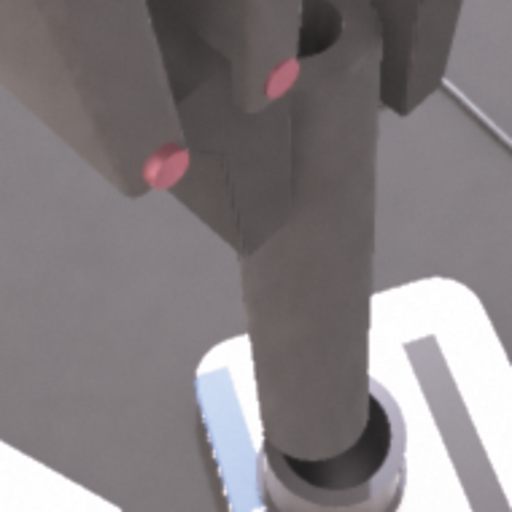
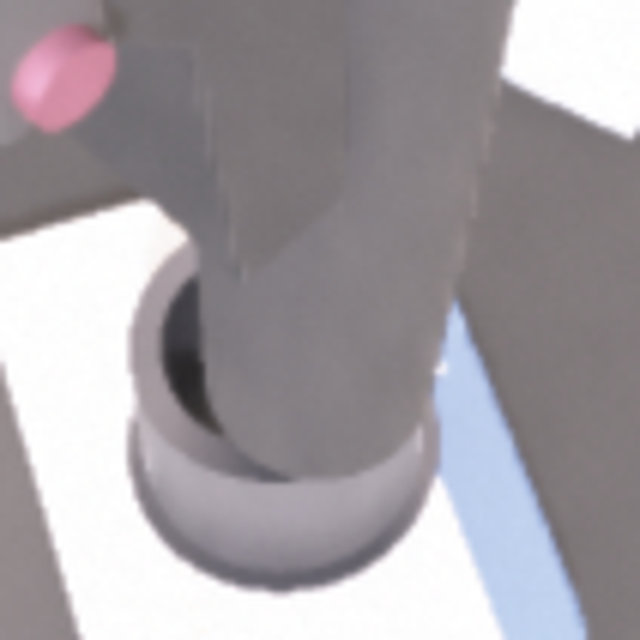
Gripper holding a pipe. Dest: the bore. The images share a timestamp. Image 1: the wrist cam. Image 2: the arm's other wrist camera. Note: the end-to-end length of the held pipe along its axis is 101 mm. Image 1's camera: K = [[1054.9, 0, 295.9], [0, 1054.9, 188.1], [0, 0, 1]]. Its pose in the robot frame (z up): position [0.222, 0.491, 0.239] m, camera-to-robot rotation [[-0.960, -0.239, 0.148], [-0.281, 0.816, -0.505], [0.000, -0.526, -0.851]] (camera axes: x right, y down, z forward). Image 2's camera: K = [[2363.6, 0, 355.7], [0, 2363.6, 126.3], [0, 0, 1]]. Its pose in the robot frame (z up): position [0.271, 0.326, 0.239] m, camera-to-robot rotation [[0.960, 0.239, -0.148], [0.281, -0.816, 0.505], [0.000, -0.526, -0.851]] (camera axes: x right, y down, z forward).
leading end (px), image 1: x=313, y=409
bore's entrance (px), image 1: x=334, y=433
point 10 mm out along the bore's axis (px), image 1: x=336, y=416
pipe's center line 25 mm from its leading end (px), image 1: x=310, y=343
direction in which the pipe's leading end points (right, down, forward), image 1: [0.04, 0.64, 0.77]
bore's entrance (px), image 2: x=276, y=342
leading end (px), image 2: x=320, y=367
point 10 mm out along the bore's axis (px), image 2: x=273, y=293
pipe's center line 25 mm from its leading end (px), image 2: x=327, y=275
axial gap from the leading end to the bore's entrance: 0.0029 m
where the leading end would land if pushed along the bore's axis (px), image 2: x=320, y=380
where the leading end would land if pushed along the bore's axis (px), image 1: x=313, y=414
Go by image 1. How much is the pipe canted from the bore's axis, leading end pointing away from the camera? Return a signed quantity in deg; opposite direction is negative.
-8
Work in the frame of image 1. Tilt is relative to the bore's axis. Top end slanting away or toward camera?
away
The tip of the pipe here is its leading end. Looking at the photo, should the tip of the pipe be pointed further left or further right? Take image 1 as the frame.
It should be pointed further left.
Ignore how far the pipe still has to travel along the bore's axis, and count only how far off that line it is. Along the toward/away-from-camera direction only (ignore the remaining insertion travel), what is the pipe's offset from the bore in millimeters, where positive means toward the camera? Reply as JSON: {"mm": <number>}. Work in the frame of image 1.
{"mm": -3.7}
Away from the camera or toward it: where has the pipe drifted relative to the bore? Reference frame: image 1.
Away from it
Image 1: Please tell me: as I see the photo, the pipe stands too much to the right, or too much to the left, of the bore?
Too much to the left
